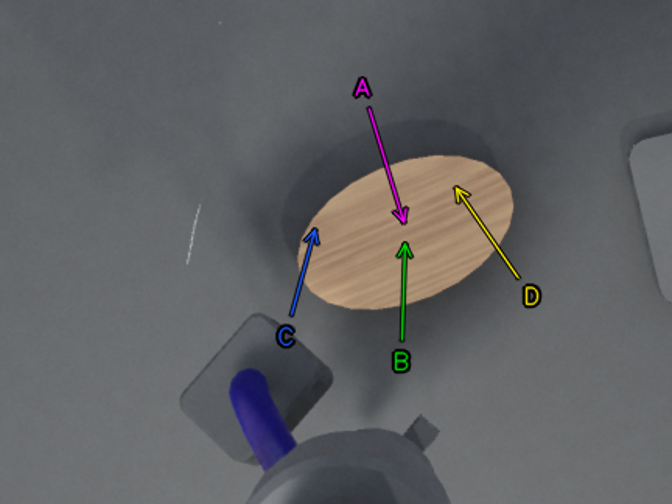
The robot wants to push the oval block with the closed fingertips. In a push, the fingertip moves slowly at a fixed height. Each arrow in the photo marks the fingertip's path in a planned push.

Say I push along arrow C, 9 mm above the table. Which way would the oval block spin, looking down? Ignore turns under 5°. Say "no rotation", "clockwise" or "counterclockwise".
clockwise
